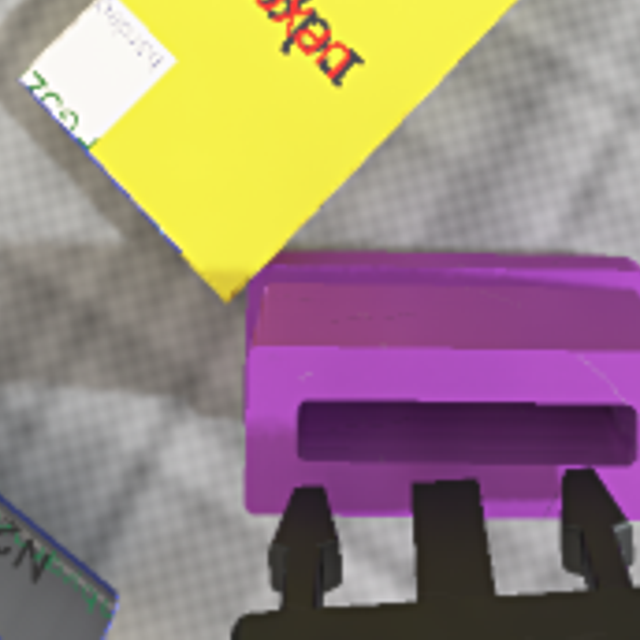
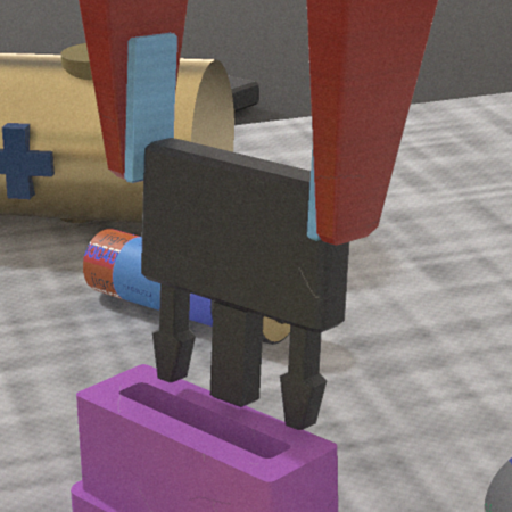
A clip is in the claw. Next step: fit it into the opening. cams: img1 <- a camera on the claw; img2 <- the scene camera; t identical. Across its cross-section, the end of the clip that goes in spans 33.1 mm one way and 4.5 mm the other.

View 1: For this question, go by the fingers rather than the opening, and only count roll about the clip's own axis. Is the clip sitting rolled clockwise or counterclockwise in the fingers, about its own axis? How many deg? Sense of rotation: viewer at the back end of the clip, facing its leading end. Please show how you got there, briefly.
Across its leading end, its midline runs from [293, 510] to [597, 490]
Square in the fingers, that would run from [292, 497] to [598, 503]
So it's rolled about 5° counterclockwise
Answer: counterclockwise, 5°

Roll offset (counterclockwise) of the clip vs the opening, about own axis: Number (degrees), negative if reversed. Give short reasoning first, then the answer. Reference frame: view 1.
Across its leading end, its midline runs from [293, 510] to [597, 490]
Matched to the opening, that would run from [292, 497] to [598, 503]
So it's rolled about 5° counterclockwise
Answer: 5

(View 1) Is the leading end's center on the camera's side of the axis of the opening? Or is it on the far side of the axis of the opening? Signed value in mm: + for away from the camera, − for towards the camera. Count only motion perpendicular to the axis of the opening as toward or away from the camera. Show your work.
View 1: leading end at [445, 500], opening at [467, 432]
View 2: leading end at [234, 399], opening at [201, 418]
Let g be the gap along the axis, d the offset away from view 1's camera, and s the offset to the right in view 1
s ≈ -3.2 mm
In view 1 it looks 5.0 mm out along the axis: 0.43 g + 0.9 d + 0.03 s = 5.0
In view 2 it looks 2.8 mm out along the axis: 0.89 g + 0.37 d + 0.27 s = 2.8
Solving: g = 2.2 mm, d = 4.6 mm
Answer: 4.6

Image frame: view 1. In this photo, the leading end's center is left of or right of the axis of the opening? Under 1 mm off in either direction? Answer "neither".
left

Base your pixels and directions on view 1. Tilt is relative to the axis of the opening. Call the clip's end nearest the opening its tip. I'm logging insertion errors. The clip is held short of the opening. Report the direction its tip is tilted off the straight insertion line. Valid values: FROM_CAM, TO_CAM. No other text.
TO_CAM
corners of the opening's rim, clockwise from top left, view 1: [296, 398], [638, 404], [639, 466], [294, 461]
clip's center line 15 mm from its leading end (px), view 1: [458, 621]
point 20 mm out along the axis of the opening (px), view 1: [491, 555]
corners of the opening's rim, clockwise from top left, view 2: [115, 392], [141, 381], [294, 446], [268, 460]
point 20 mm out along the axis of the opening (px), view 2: [196, 302]
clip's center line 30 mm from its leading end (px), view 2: [242, 218]
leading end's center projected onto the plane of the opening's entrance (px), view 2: [234, 411]
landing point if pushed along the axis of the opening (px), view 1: [443, 488]

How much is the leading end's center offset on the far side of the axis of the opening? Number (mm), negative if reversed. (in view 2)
1.9
